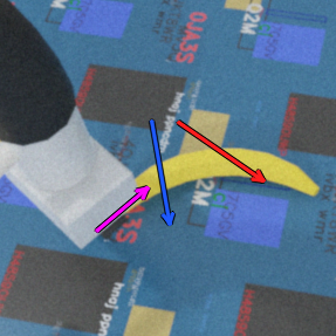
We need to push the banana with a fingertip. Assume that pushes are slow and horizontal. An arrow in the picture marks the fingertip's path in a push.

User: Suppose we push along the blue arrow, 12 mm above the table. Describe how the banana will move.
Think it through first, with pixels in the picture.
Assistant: The push goes from (151, 121) to (169, 223).
In the picture, it goes mostly down.
The center of mass is at (211, 172).
The push's line passes left of the center of mass.
Pushing down, left of the center of mass, turns it counterclockwise.
Answer: It slides, and turns counterclockwise by about 40° (seen from above).
